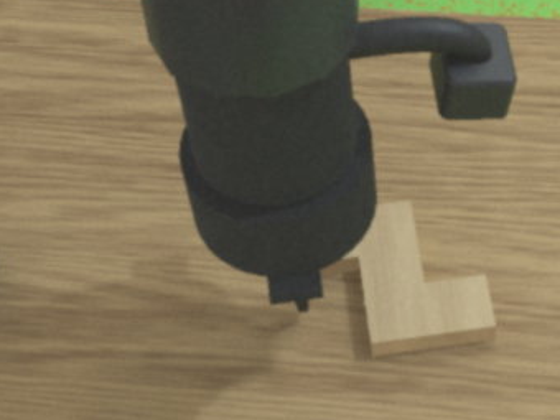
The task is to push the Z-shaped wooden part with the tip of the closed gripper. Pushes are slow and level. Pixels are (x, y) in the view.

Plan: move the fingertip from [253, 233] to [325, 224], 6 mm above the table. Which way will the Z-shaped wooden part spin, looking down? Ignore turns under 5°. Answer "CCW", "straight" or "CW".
CW

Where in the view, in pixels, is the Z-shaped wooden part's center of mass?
[392, 276]
